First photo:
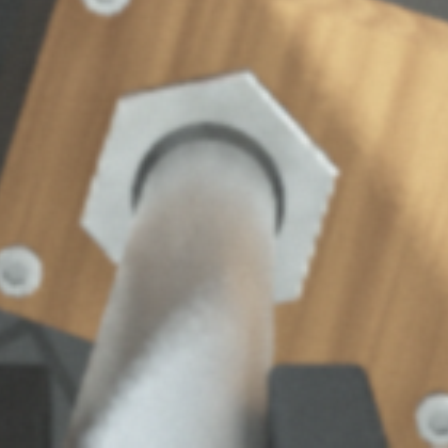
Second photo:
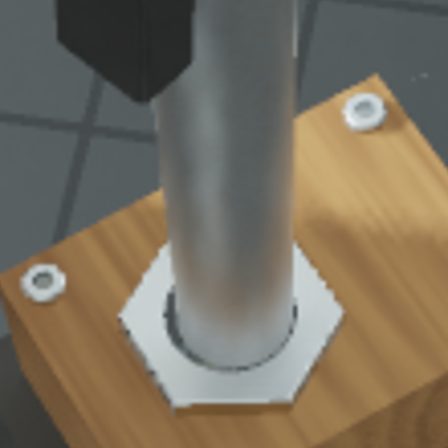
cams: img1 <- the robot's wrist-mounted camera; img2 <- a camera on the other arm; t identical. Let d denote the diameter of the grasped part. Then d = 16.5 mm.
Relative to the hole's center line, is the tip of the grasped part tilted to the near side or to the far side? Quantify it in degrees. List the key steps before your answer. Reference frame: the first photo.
If it were straight, the grasped part would be seen about 16° from end-on
It's seen about 16° from end-on
Its tail end leans 16 - 16 = 0°
So: 0°
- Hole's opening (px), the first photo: (207, 199)
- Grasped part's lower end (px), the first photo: (207, 207)
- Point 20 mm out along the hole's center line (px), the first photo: (199, 251)
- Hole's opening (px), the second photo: (230, 312)
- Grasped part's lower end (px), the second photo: (234, 315)
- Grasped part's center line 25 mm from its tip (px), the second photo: (229, 212)
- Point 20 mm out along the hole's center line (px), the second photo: (225, 232)
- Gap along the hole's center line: 0.2 mm
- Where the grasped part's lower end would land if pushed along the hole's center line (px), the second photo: (234, 316)
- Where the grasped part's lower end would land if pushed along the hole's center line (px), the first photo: (208, 207)
